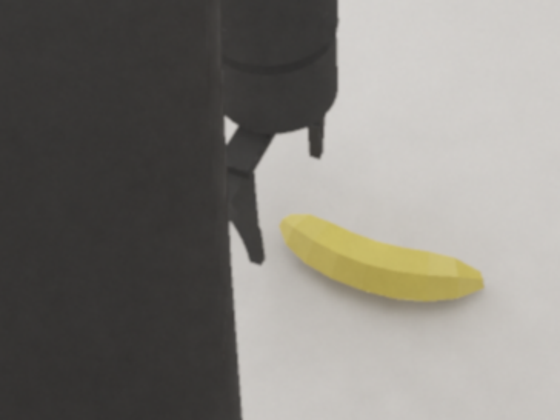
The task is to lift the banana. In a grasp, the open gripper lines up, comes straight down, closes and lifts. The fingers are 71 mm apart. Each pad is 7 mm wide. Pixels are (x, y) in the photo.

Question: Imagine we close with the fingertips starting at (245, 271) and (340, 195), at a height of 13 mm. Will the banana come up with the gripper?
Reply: No
